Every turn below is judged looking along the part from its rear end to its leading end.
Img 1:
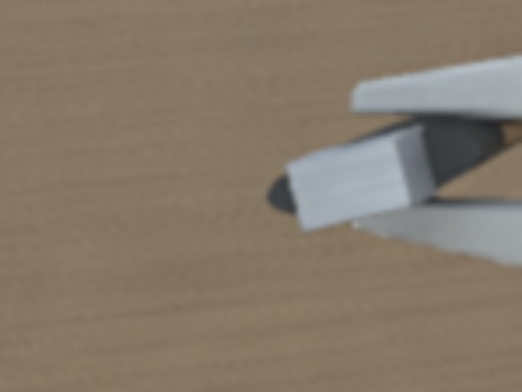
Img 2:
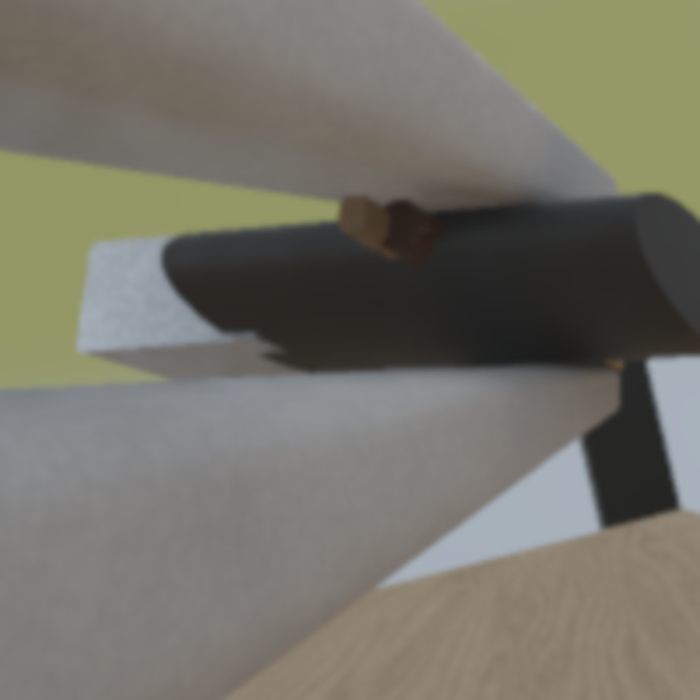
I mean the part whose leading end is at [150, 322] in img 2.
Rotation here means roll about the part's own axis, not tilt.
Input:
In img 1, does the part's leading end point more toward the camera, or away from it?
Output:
Toward

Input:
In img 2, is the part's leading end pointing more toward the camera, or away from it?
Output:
Away

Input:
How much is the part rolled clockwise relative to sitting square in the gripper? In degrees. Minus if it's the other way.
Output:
15
